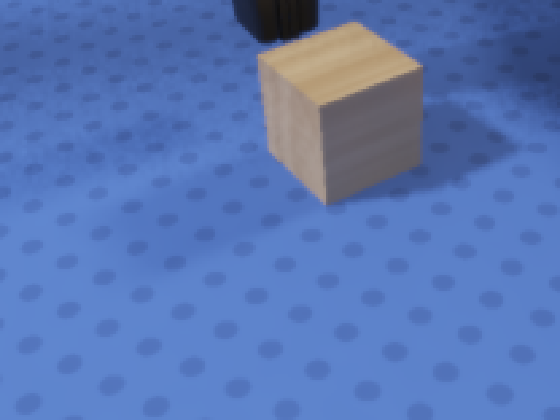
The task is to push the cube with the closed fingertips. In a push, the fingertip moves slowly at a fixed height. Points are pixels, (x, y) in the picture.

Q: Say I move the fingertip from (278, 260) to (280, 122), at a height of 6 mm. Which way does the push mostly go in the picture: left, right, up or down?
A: up

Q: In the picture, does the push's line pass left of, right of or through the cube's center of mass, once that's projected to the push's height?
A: Left of it

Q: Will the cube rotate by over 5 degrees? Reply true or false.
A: true
